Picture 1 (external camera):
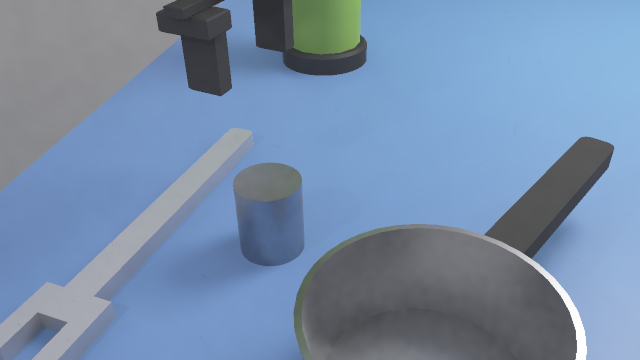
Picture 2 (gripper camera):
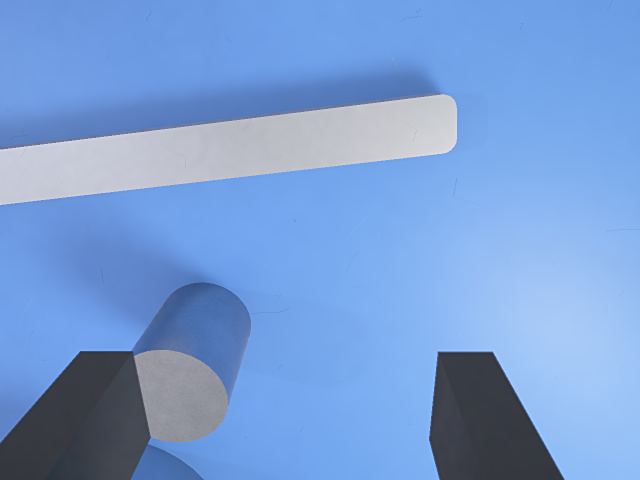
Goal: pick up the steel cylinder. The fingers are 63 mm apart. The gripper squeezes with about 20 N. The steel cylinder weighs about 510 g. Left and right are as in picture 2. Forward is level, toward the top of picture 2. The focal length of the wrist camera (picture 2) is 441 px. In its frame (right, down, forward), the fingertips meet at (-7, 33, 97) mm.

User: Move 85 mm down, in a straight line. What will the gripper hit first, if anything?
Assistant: Nothing

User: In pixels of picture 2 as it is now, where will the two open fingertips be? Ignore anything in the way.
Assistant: (228, 244) and (386, 243)

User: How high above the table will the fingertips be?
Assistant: 10 mm
